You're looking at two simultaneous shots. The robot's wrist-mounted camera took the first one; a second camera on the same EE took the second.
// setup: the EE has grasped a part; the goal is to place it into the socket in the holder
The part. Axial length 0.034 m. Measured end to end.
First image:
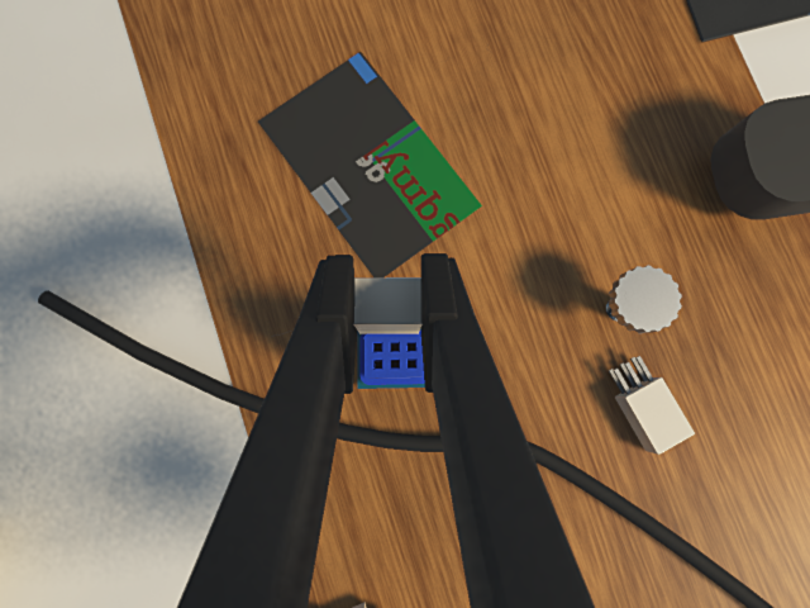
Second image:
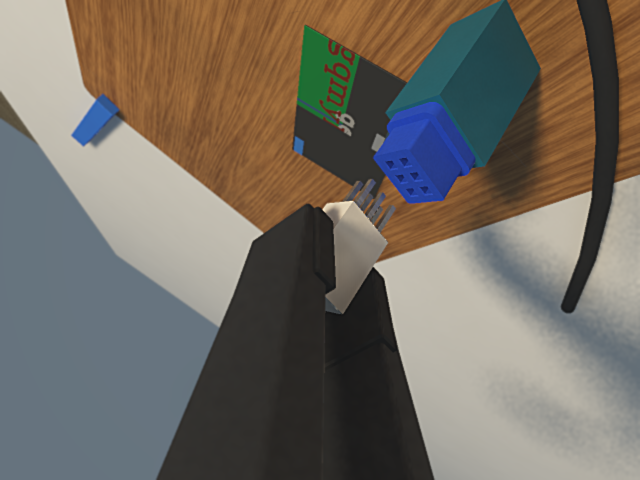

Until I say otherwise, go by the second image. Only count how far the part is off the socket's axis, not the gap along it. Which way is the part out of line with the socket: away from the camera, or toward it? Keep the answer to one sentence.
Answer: It is out of line away from the camera.
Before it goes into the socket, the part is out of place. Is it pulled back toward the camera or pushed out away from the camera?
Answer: Pushed out
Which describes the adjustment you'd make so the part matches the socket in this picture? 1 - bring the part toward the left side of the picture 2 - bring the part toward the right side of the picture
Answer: 2
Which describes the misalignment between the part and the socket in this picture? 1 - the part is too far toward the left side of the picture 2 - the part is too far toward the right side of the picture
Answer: 1
